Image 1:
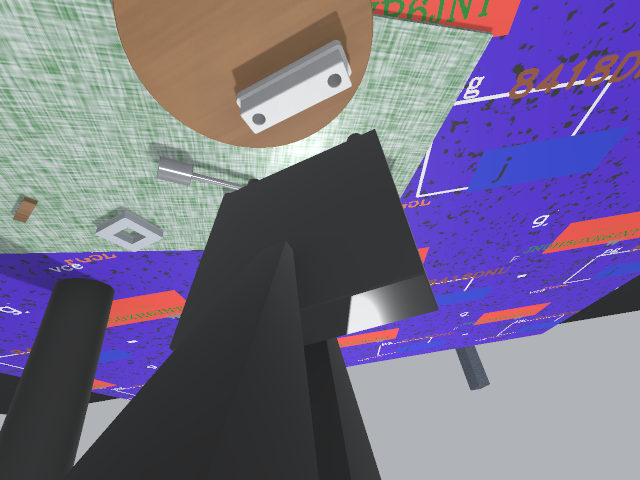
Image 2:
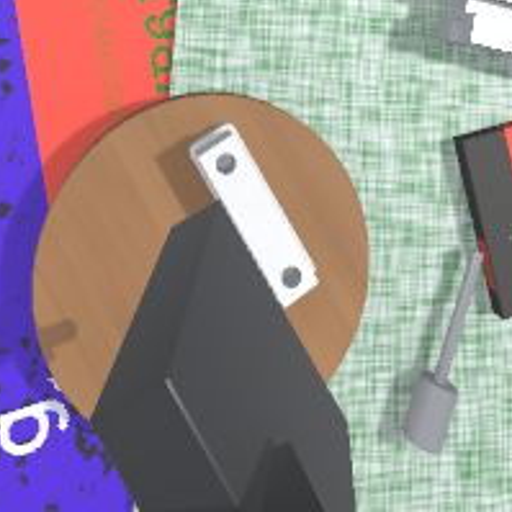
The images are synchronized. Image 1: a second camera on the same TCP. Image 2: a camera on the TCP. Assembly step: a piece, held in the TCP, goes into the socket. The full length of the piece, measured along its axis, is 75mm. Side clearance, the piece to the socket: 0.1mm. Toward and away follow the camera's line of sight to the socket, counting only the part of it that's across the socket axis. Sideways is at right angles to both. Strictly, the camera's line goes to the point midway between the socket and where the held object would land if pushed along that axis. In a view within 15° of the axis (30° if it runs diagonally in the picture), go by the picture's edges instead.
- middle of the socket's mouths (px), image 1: [295, 100]
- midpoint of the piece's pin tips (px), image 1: [303, 163]
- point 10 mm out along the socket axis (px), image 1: [297, 112]
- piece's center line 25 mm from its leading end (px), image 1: [301, 200]
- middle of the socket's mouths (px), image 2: [258, 220]
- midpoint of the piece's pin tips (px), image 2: [262, 297]
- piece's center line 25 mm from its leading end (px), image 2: [255, 361]
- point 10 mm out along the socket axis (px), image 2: [263, 229]
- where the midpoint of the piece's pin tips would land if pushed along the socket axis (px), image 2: [233, 231]
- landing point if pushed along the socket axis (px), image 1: [290, 84]
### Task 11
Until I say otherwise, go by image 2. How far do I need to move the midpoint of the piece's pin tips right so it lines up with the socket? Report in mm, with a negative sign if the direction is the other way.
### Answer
9
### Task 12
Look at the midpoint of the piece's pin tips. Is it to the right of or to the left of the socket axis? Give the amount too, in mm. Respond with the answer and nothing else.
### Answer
9 mm left
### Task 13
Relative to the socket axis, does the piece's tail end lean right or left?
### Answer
left
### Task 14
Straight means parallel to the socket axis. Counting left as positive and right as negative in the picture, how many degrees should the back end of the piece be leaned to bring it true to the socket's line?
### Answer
-15°
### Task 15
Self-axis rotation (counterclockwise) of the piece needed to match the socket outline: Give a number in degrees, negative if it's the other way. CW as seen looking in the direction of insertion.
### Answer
0
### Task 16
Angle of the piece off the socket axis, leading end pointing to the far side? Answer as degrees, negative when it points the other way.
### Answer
-1
